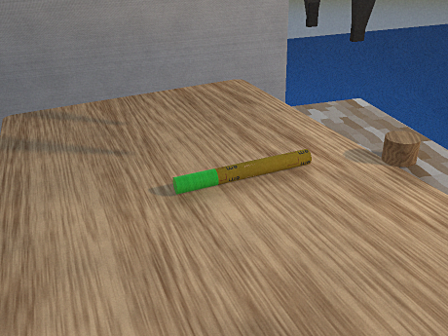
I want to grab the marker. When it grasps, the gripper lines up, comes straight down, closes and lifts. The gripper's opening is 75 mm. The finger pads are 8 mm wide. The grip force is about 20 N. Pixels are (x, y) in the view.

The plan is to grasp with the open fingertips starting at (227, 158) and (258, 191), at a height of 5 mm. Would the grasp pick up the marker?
Yes.
